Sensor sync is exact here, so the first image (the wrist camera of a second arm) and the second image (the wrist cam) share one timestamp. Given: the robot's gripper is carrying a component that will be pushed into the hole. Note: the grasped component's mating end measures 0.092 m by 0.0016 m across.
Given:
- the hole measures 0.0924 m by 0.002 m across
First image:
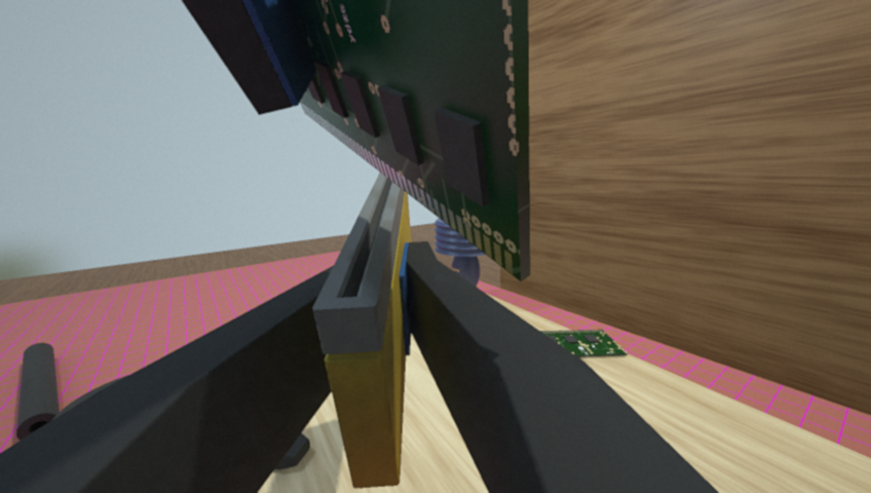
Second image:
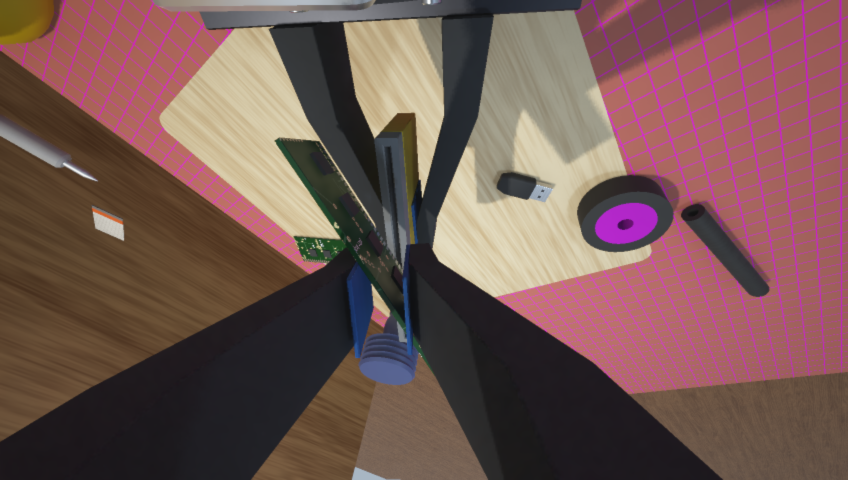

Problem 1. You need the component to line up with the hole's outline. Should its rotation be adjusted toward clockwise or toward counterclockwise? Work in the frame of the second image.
It should be adjusted toward clockwise.
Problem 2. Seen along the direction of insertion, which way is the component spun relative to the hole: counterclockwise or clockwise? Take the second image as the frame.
It's spun counterclockwise.
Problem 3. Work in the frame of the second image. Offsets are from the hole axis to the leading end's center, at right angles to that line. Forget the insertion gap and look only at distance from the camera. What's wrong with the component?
Too close to the camera.
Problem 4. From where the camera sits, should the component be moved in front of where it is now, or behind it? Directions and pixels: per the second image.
behind
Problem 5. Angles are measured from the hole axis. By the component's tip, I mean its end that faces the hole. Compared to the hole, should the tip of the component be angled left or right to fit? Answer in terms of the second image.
Right.
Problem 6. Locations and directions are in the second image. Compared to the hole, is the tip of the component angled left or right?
Left.
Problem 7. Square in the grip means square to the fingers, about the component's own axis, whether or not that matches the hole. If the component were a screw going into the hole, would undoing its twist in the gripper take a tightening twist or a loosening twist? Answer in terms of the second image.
It would take a tightening twist of 27.9 degrees.
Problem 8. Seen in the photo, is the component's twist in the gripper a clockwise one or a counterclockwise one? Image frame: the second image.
It's a counterclockwise twist.
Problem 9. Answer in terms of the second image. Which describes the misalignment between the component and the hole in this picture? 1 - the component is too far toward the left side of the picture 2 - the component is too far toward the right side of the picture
1
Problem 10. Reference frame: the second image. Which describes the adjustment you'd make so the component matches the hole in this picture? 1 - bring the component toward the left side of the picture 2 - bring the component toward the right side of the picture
2
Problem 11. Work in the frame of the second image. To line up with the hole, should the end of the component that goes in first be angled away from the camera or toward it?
toward
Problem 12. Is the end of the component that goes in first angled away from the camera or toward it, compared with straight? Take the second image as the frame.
away
